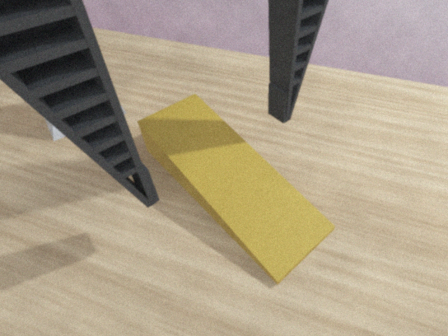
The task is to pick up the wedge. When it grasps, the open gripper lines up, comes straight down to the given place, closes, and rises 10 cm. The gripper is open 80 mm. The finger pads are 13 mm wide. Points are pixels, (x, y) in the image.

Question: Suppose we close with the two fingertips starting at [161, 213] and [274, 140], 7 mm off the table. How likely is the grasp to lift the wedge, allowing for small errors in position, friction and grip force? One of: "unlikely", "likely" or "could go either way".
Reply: likely
